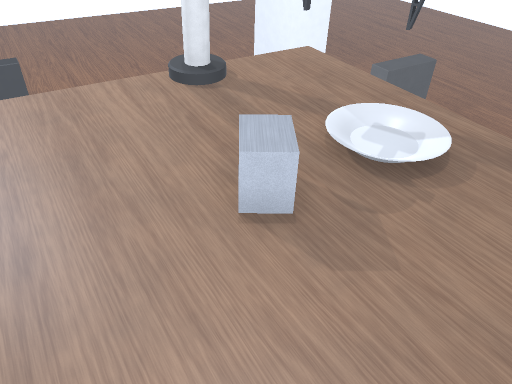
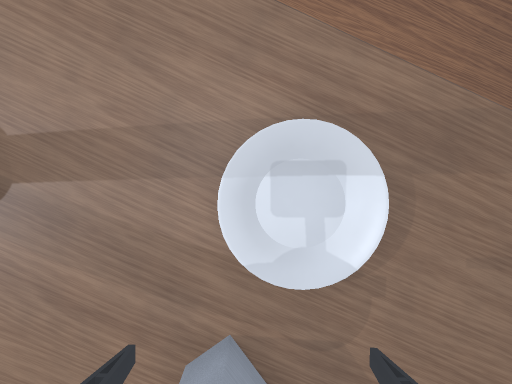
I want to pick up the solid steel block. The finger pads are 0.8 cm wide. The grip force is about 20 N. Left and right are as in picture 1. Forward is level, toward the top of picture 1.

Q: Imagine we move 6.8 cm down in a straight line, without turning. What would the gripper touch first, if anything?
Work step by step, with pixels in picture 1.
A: Path of the gripper's tip: [354, 18] to [343, 87]
Height above the table: 14.5 cm to 7.7 cm
Nothing is in the way.
Answer: Nothing
